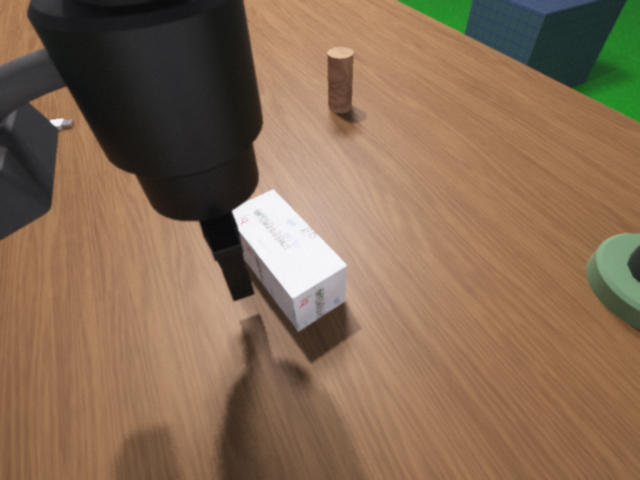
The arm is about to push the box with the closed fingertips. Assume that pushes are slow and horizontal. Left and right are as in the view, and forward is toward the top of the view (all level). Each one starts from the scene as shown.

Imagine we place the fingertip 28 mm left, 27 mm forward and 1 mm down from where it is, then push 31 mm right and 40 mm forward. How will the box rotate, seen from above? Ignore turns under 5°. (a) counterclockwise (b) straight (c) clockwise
c

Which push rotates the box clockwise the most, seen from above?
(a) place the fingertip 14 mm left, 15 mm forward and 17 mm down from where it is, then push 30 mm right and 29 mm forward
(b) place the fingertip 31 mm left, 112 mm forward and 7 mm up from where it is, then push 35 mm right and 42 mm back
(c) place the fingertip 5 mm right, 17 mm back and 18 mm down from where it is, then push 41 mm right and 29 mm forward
(a)

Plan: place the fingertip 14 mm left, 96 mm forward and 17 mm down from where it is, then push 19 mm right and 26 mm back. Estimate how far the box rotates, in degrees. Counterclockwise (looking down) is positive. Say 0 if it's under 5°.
0
